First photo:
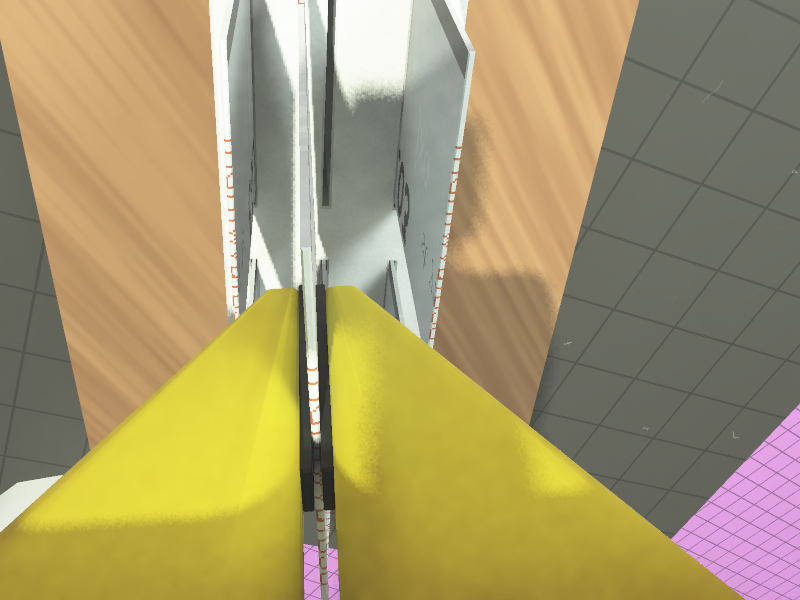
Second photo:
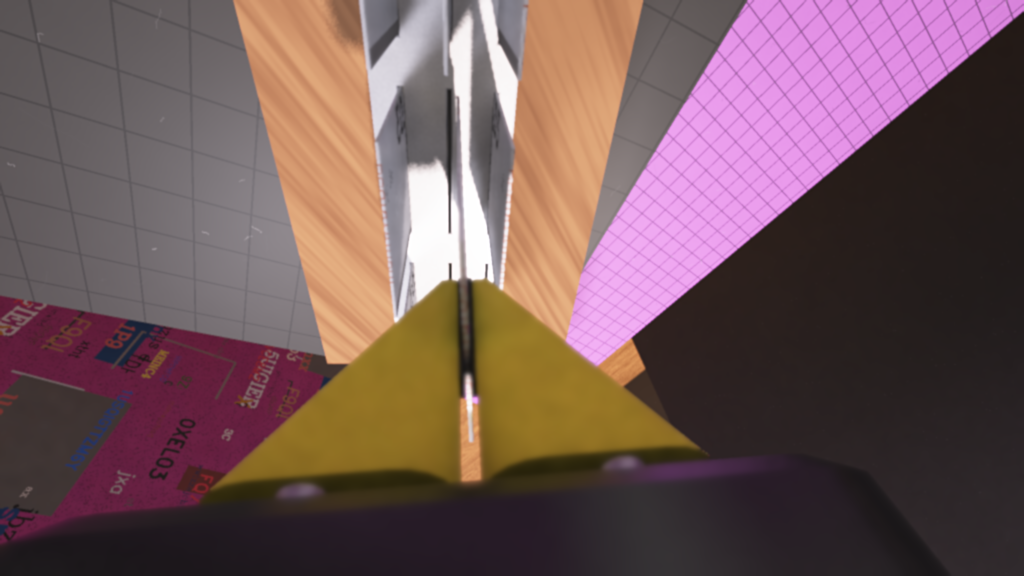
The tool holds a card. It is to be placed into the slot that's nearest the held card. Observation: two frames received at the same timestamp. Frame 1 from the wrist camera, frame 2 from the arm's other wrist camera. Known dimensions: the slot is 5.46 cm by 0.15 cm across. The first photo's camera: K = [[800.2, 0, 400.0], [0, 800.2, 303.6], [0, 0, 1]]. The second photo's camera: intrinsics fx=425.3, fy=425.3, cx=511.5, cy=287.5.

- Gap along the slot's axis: 10.0 mm
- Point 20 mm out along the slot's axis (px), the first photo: [333, 132]
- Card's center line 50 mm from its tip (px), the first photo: [311, 266]
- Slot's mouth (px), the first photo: [329, 87]
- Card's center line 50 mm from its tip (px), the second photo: [464, 257]
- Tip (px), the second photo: [462, 177]
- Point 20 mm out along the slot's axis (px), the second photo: [448, 193]
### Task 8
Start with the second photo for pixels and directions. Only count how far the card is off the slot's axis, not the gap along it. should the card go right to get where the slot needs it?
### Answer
no
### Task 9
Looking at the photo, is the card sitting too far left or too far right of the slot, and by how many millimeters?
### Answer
Too far right, 4.4 mm
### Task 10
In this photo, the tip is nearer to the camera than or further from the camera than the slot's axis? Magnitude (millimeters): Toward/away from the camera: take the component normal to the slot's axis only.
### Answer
Nearer, 1.2 mm
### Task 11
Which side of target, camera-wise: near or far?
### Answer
Near.
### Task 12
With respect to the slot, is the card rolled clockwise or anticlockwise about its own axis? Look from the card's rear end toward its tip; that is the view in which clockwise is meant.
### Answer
Anticlockwise
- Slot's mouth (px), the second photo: [449, 169]
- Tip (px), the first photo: [307, 114]
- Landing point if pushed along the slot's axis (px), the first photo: [306, 92]
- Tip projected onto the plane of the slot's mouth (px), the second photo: [461, 166]
